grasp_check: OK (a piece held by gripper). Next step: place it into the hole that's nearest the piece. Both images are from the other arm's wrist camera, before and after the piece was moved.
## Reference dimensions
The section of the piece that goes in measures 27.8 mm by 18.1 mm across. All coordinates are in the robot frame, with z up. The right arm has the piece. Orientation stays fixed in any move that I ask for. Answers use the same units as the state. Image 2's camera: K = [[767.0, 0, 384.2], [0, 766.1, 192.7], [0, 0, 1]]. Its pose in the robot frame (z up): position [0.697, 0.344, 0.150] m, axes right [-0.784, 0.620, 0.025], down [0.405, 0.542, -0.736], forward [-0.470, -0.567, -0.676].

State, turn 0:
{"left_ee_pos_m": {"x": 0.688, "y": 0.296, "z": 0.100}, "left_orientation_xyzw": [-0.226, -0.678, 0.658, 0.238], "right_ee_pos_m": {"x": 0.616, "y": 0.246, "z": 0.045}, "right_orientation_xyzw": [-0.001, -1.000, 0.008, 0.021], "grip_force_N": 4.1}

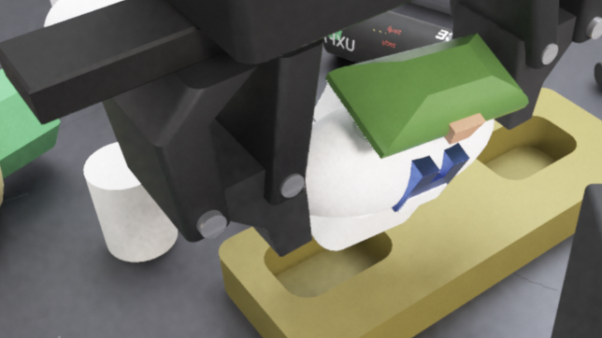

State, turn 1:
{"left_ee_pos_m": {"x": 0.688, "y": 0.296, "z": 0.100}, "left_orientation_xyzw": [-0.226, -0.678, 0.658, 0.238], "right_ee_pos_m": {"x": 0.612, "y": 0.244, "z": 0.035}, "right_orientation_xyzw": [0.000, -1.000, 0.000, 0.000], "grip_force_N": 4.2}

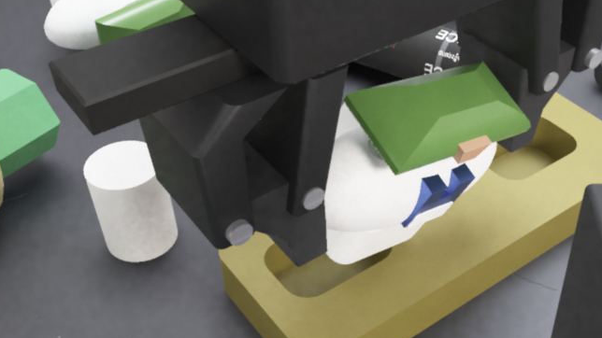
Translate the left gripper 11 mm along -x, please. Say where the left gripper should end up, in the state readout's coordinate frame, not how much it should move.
{"x": 0.677, "y": 0.296, "z": 0.100}

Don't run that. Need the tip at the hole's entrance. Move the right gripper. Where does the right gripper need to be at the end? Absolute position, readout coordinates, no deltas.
{"x": 0.619, "y": 0.240, "z": 0.026}
